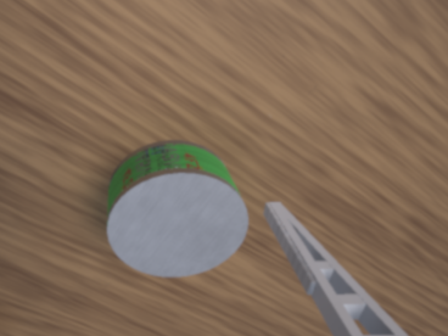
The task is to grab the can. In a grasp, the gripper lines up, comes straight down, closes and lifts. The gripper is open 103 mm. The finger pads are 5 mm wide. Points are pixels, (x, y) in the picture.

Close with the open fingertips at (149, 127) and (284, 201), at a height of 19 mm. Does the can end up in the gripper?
No
